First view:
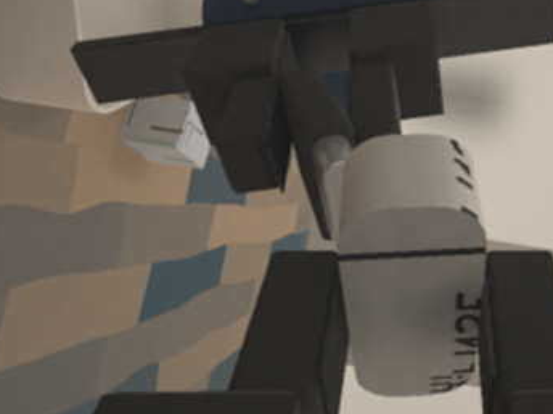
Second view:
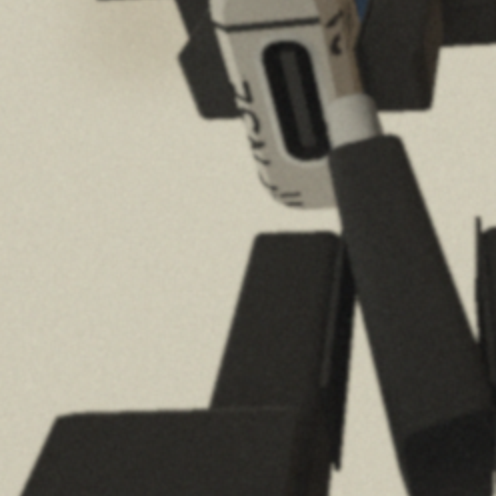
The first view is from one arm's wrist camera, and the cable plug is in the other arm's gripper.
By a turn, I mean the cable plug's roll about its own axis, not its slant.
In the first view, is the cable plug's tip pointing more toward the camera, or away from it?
Toward
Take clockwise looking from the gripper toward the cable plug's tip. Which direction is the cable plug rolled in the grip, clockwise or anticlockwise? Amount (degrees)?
Anticlockwise, 2°
